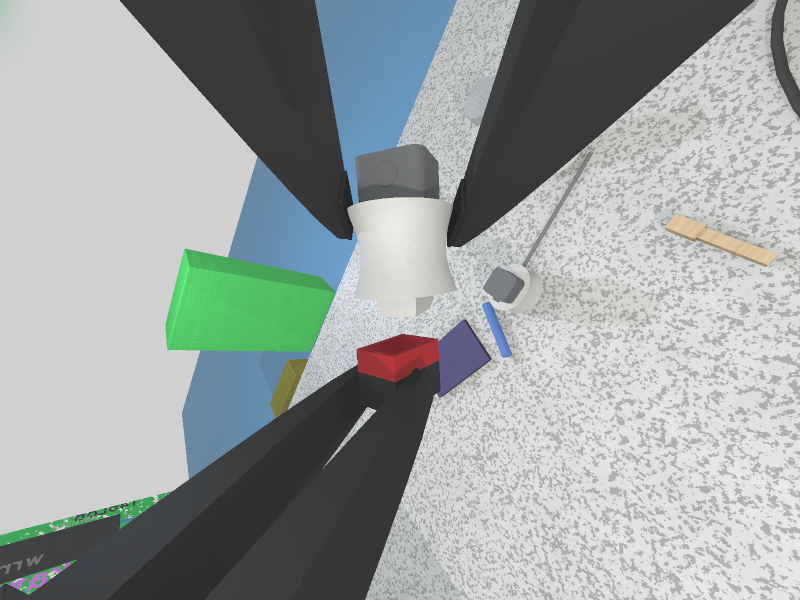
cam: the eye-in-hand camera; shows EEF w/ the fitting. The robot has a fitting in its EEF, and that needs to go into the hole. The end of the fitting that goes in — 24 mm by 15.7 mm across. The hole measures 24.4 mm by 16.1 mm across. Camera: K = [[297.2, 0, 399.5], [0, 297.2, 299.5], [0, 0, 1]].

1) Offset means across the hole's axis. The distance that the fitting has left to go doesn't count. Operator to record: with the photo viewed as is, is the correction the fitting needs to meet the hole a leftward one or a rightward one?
Leftward
